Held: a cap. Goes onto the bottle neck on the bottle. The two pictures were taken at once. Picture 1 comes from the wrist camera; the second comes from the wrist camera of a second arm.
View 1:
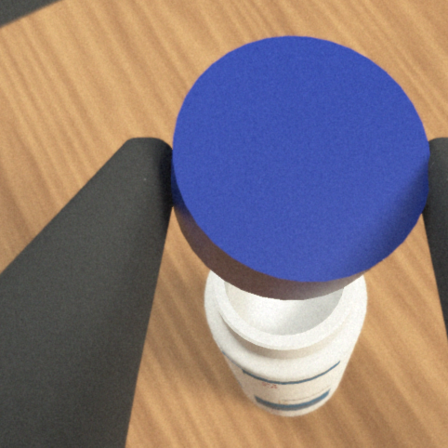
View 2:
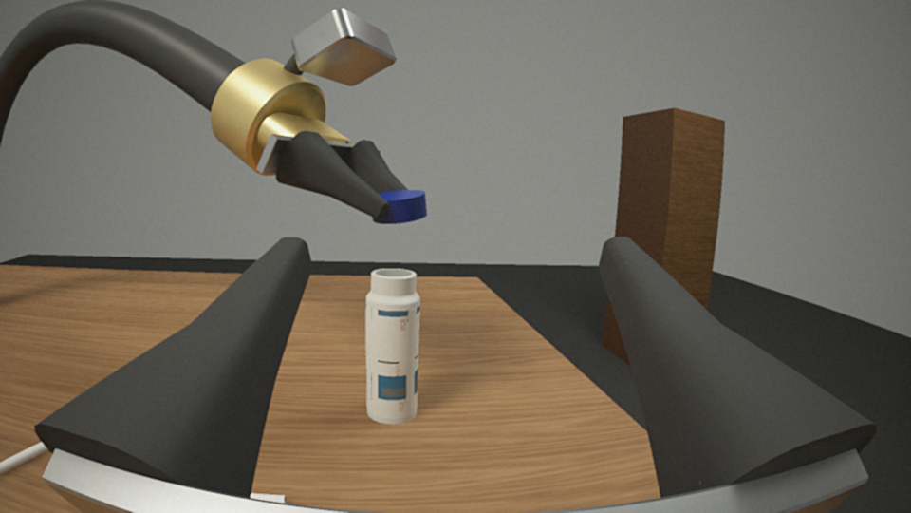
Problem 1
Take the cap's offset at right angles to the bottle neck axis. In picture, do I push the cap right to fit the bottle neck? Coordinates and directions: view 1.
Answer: No

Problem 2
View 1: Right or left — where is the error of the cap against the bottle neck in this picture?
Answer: Right

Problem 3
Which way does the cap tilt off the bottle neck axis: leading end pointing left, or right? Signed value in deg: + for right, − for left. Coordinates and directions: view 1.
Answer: -10

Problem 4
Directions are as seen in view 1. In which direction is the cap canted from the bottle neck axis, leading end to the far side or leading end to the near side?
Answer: Far side

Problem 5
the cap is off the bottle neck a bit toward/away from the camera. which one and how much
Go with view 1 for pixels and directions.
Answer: away, 3.2 mm
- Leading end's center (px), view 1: (287, 185)
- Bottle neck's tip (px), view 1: (284, 274)
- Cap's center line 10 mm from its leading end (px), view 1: (300, 160)
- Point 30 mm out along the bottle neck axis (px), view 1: (281, 217)
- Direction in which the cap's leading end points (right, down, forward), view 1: [-0.18, 0.34, 0.92]
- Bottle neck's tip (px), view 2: (393, 273)
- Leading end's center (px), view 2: (399, 217)
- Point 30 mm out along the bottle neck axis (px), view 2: (395, 224)
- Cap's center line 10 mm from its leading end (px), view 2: (398, 200)
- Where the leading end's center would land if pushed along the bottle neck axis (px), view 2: (397, 273)
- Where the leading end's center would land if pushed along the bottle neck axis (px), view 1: (289, 257)
